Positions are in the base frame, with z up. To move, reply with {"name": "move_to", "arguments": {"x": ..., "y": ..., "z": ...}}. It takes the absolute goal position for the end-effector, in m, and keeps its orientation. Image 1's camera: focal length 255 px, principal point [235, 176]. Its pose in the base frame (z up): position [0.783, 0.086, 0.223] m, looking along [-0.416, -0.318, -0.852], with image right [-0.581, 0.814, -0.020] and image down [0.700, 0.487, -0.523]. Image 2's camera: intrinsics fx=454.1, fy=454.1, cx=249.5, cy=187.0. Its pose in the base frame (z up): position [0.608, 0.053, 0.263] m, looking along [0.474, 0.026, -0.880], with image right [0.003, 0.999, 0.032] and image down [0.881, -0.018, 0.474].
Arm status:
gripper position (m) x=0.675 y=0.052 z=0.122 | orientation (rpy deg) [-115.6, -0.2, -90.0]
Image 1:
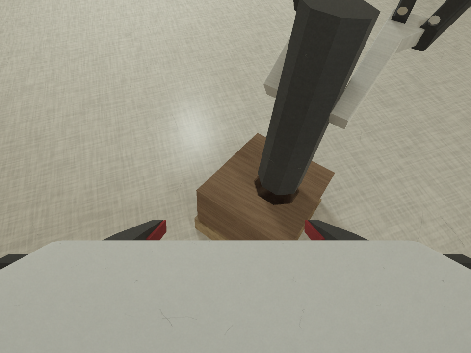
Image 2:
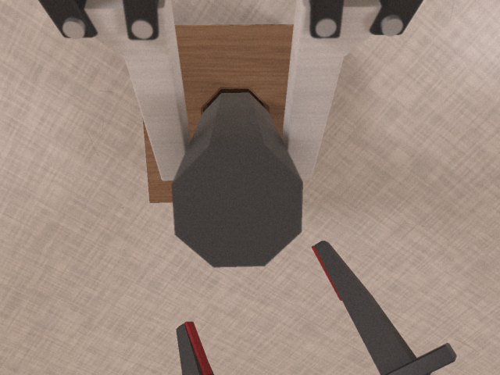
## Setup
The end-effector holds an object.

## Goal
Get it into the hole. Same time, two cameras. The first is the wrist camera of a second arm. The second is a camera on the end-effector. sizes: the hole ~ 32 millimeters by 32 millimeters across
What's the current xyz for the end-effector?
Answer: x=0.675 y=0.052 z=0.122
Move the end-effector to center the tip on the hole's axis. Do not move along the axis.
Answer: {"name": "move_to", "arguments": {"x": 0.675, "y": 0.052, "z": 0.122}}
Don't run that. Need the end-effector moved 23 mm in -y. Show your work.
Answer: Now at x=0.675 y=0.052 z=0.122
Move by x=0.000 y=-0.023 z=0.000
x: 0.675 + 0.000 = 0.675
y: 0.052 - 0.023 = 0.029
z: 0.122 + 0.000 = 0.122
Answer: {"name": "move_to", "arguments": {"x": 0.675, "y": 0.029, "z": 0.122}}
